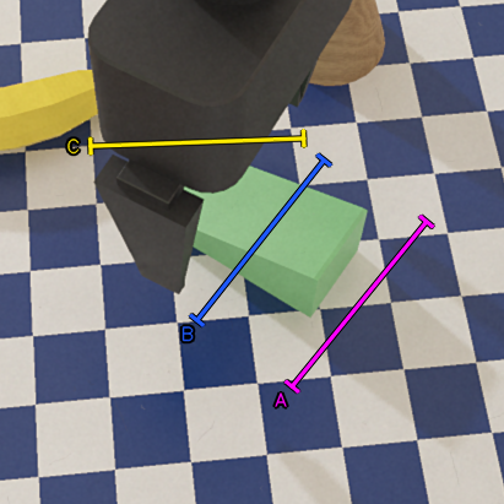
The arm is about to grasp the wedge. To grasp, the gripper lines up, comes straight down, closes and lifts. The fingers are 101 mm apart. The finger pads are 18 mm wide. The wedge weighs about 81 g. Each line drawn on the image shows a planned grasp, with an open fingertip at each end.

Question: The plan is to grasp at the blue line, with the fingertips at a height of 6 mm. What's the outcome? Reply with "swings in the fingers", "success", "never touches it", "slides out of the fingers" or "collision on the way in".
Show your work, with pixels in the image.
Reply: Open fingertips: [197, 320] and [324, 160]
Way in: clear.
The fingers overlap it by 23 mm from their tips.
Width at the pads: 40 mm
Once gripped, the pads press on it head-on.
Weight: about 81 g
Center of mass: [263, 227], 1 mm horizontally from the middle of where it's gripped
The pads can hold that.
Answer: success
